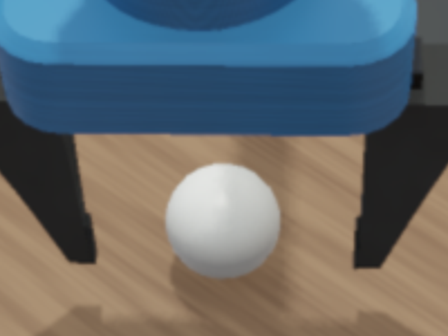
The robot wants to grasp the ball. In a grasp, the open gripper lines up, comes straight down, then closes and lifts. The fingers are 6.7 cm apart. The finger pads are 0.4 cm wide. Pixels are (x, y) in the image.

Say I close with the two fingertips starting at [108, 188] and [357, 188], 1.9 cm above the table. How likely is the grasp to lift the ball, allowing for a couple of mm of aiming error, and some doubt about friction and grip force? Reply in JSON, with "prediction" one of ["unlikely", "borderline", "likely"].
{"prediction": "borderline"}
